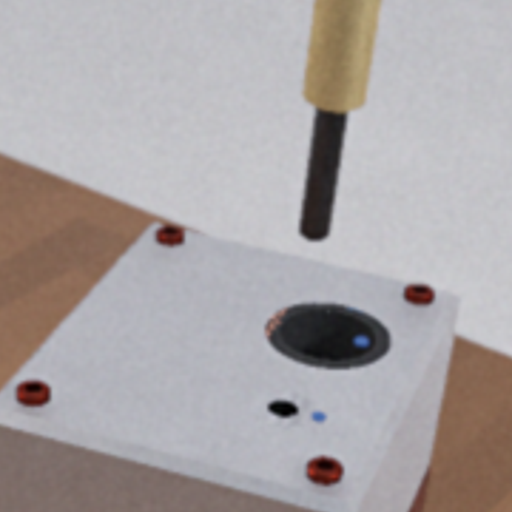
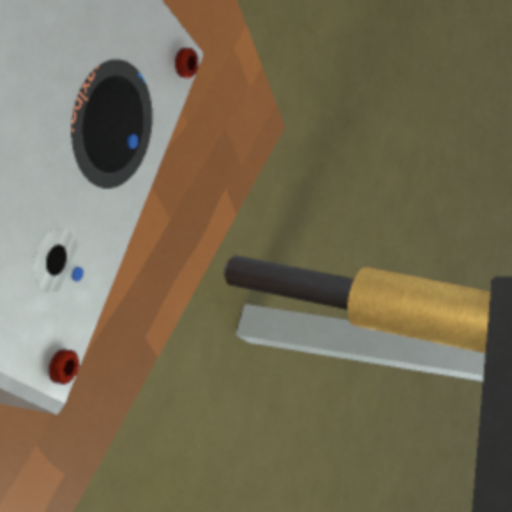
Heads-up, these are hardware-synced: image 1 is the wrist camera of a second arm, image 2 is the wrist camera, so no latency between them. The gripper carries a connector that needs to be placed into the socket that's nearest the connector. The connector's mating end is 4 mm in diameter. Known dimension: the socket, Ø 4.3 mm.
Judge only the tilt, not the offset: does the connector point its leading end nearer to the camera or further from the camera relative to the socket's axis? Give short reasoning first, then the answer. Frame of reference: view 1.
If it were straight, the connector would be seen about 63° from end-on
It's seen about 60° from end-on
Its rear end leans 63 - 60 = 3° nearer to the camera, so its leading end points further from the camera
So: Further

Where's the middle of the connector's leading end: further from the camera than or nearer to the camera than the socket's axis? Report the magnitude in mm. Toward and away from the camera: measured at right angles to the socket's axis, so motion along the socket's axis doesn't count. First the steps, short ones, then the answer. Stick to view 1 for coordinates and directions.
View 1: leading end at [313, 236], socket at [283, 408]
View 2: leading end at [229, 269], socket at [56, 260]
Let g be the gap along the axis, d the offset away from view 1's camera, and s the offset to the right in view 1
s ≈ 1.4 mm
In view 1 it looks 21.2 mm out along the axis: 0.83 g + 0.55 d = 21.2
In view 2 it looks -2.1 mm across the axis (down is positive): -1.0 d + 0.04 s = -2.1
Solving: g = 24.1 mm, d = 2.2 mm
So: 2.2 mm further

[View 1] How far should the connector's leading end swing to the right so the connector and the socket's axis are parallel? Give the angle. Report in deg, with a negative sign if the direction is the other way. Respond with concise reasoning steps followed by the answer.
Leading end at [313, 236]
20 mm back along its center line: [336, 80]
If it were straight, that would be at [331, 76]
The difference has a component of 4.8 px to the right
At about 8.84 px/mm, that's 4.8 / 8.84 = 0.5 mm
Its rear end leans asin(0.5 / 20) = 1° that way, so its leading end points to the left
So: 1
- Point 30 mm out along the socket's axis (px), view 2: [263, 291]
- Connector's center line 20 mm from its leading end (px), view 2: [375, 299]
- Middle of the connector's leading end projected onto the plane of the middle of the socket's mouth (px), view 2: [66, 245]
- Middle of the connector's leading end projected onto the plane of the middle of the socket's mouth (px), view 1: [294, 400]

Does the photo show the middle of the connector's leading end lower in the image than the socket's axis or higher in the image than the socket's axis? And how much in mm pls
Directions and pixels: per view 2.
2.1 mm higher

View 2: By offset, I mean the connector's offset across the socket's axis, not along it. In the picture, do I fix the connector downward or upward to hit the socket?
Fix it downward in the picture.
